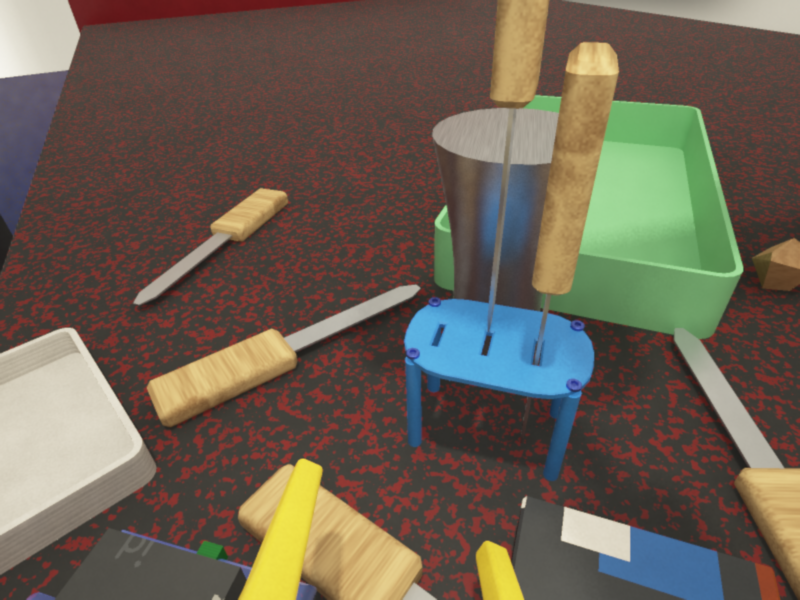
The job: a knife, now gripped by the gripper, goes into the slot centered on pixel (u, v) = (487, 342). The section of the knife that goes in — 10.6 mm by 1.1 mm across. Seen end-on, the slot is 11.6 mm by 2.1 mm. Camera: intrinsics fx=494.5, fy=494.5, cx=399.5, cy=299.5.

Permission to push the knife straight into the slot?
Not yet. Shift the knife 6.5 mm toward the viewer. Then slide it straight in.

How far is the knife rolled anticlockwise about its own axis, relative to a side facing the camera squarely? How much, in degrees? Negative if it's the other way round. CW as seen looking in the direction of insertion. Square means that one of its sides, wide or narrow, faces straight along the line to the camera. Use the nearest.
-4

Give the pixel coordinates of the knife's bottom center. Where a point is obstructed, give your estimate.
[489, 328]

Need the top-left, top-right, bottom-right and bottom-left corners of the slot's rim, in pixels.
[486, 330], [493, 331], [487, 354], [480, 353]

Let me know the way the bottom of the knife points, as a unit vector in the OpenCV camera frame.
[0.02, 0.81, 0.58]

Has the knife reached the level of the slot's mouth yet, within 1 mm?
Yes

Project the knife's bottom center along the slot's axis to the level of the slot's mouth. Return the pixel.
[489, 329]

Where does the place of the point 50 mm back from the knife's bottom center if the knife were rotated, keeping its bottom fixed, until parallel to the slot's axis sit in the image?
[503, 189]

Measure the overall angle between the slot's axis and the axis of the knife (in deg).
2 deg
